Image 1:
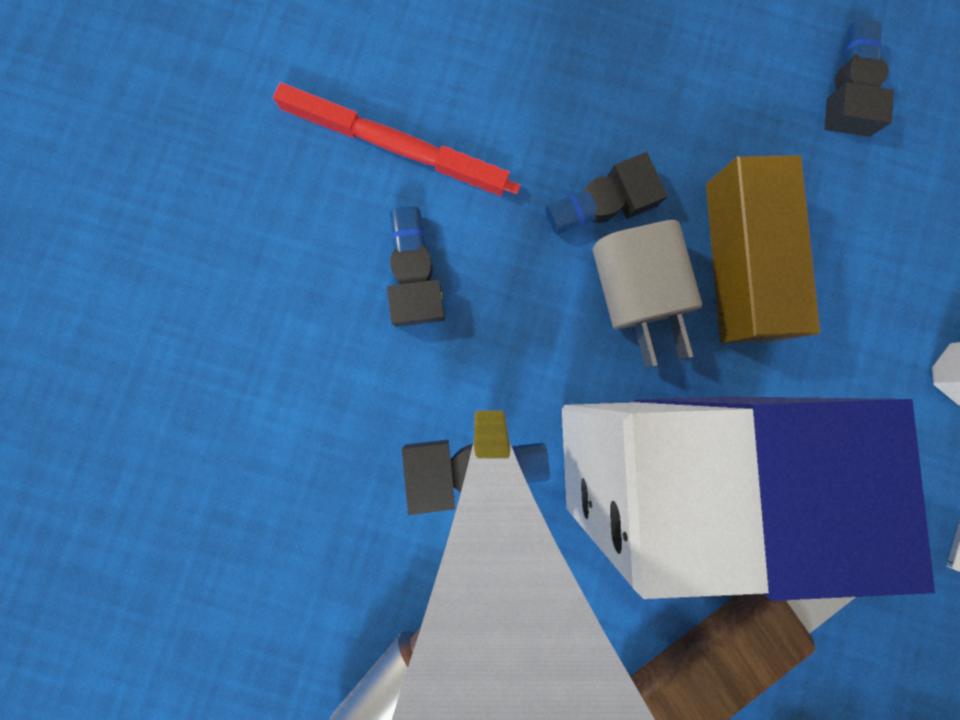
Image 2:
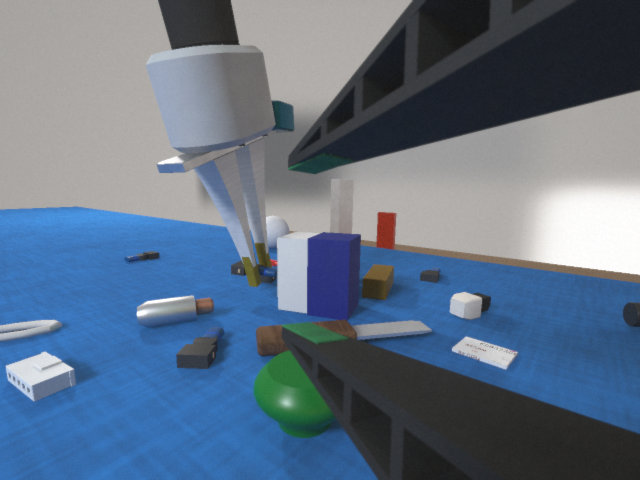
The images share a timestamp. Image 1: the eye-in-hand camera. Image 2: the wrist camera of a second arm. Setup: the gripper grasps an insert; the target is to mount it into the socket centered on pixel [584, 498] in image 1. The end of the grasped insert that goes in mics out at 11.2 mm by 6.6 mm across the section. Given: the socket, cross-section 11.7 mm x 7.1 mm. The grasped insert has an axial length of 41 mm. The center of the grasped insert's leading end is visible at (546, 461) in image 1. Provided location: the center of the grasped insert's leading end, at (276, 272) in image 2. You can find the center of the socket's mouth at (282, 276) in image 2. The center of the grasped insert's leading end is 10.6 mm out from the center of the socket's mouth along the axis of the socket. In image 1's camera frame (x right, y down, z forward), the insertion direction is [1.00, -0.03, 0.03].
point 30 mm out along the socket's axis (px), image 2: (251, 272)
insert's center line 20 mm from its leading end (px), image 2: (256, 270)
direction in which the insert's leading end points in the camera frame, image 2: [0.96, 0.11, -0.25]
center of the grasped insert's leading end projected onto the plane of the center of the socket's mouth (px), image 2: (287, 274)
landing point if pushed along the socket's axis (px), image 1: (582, 459)
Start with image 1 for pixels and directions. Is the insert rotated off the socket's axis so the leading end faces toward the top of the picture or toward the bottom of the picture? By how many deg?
up, 5 degrees
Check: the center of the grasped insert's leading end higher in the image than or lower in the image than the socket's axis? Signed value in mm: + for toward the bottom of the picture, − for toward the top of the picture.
-10.8
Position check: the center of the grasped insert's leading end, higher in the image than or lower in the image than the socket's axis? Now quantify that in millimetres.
higher, 10.8 mm
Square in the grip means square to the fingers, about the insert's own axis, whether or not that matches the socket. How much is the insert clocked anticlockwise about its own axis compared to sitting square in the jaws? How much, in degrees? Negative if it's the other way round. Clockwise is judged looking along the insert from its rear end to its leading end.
17
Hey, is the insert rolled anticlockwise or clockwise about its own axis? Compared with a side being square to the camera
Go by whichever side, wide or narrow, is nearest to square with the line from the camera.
clockwise
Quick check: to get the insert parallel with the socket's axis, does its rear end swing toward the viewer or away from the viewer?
away
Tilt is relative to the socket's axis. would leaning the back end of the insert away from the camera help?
yes
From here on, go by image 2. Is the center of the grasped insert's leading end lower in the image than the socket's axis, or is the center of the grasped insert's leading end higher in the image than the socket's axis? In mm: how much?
higher, 2.3 mm
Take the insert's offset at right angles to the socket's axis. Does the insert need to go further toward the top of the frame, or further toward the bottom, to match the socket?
Further toward the bottom
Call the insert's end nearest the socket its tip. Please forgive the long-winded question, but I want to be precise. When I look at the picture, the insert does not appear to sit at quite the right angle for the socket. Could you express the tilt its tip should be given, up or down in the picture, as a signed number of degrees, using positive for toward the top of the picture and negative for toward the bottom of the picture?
+2°
